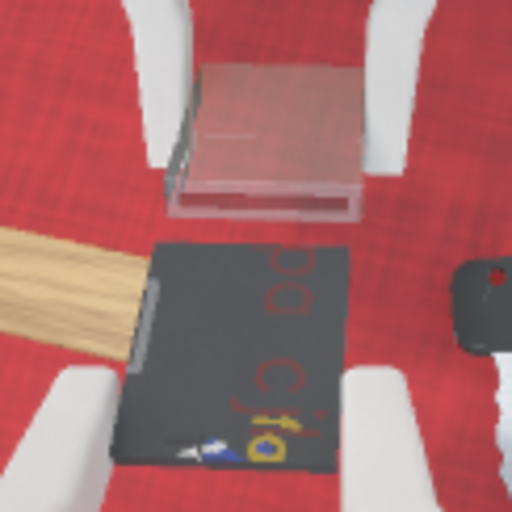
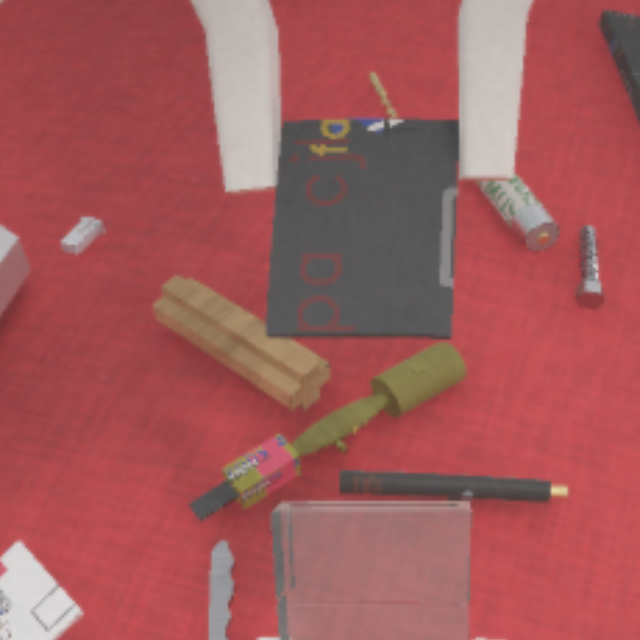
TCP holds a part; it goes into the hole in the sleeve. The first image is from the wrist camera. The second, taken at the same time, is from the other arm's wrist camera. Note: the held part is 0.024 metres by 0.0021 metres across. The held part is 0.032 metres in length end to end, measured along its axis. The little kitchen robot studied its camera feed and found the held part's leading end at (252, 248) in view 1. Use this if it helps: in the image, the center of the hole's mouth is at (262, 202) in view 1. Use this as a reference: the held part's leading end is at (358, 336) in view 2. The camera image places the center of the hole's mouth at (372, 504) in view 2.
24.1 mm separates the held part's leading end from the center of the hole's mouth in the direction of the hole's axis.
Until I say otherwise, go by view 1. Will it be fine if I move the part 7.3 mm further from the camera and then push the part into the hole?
Not yet. Swing the part's rear end 13° nearer to the camera, pivoting on its leading end. Then make that move, and guide it straight in.
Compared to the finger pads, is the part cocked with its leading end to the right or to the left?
Right
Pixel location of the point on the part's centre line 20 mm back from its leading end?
(234, 375)
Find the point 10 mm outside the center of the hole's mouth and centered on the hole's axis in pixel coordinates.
(257, 238)
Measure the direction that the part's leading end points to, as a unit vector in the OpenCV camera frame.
[0.05, -0.78, 0.62]
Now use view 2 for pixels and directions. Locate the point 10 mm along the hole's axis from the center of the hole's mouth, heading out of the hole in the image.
(370, 436)
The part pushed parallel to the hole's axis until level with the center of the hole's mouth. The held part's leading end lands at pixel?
(361, 515)
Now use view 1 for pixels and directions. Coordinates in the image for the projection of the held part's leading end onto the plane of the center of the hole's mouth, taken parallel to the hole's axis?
(267, 157)
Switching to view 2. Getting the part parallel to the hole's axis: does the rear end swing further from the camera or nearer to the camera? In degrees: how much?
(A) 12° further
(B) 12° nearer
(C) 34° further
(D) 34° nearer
B
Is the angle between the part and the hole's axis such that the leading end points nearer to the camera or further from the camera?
Nearer
